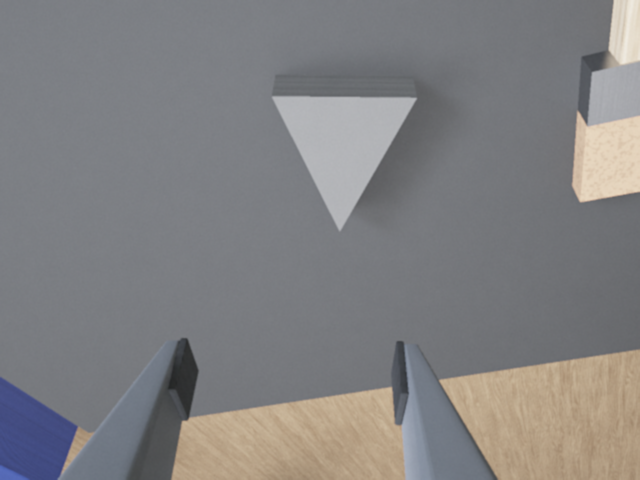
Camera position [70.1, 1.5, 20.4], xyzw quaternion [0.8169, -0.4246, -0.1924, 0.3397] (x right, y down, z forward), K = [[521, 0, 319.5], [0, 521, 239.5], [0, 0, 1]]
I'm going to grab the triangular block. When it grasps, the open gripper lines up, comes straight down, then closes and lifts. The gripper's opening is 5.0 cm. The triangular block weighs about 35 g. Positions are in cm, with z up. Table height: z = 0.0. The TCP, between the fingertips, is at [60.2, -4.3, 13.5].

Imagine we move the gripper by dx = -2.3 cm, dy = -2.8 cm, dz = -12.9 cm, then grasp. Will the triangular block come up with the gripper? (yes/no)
yes

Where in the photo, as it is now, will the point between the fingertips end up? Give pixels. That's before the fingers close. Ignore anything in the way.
[333, 155]

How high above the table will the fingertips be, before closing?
0.5 cm

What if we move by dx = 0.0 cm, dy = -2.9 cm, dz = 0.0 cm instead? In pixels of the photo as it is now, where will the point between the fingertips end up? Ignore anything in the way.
[382, 389]

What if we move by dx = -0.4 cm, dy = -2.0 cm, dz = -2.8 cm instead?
[347, 302]

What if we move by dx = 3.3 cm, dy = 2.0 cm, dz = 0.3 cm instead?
[296, 263]
